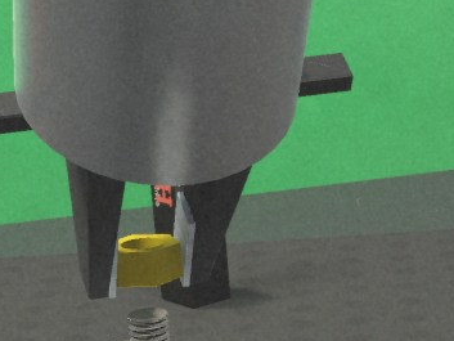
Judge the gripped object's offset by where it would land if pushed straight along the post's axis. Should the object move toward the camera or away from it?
toward
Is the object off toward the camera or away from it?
away
